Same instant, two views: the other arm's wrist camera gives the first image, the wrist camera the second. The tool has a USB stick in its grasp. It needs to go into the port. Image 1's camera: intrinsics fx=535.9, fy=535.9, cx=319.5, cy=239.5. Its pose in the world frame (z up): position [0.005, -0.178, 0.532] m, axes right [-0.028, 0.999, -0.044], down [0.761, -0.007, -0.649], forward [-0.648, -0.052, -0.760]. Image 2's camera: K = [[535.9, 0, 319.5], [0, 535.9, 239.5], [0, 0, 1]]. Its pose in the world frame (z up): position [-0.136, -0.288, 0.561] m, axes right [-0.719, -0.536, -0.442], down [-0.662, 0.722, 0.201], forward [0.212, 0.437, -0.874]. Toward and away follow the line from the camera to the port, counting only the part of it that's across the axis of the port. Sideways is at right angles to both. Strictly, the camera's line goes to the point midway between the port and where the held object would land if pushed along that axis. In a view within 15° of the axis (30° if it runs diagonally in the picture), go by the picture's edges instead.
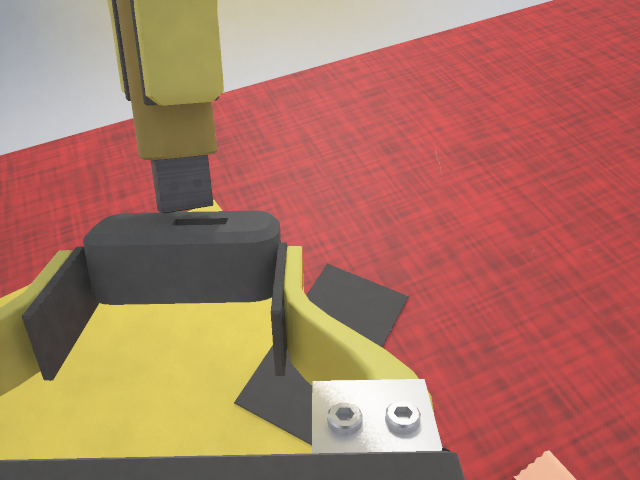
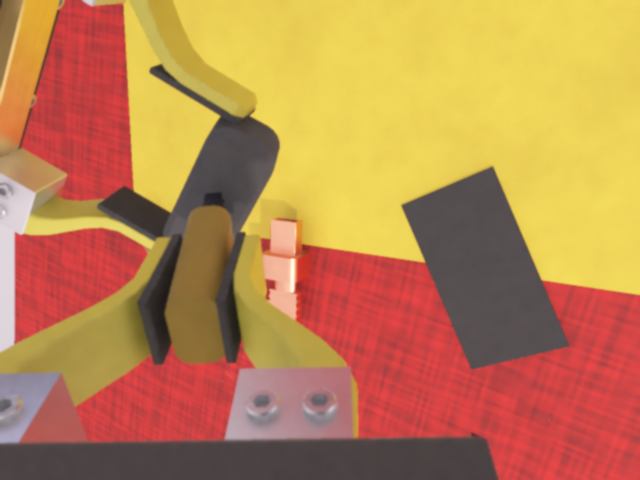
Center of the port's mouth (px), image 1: (200, 221)
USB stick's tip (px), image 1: (186, 208)
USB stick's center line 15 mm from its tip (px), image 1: (177, 142)
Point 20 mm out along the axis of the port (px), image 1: (191, 133)
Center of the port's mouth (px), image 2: (209, 214)
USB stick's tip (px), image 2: (216, 212)
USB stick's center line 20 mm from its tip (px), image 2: (210, 250)
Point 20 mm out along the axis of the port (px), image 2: (192, 251)
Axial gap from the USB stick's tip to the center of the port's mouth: 2.8 mm
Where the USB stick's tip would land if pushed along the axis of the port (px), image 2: (218, 207)
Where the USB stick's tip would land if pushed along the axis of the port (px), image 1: (187, 220)
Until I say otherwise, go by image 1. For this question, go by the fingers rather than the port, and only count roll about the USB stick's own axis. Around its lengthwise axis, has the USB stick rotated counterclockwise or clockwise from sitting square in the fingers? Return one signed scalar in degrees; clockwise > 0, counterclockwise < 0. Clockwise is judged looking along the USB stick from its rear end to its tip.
0
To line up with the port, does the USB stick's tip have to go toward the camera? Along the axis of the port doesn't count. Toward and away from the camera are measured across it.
Yes
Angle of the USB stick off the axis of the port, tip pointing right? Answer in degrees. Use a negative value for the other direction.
1
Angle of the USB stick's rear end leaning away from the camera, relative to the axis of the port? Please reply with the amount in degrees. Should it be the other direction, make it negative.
7
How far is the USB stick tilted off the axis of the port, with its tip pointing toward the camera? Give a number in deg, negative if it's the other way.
7
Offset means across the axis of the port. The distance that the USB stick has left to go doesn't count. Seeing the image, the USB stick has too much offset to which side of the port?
The left
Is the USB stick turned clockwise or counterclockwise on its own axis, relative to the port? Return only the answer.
Counterclockwise
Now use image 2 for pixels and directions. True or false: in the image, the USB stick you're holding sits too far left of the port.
False
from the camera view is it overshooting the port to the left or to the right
to the right
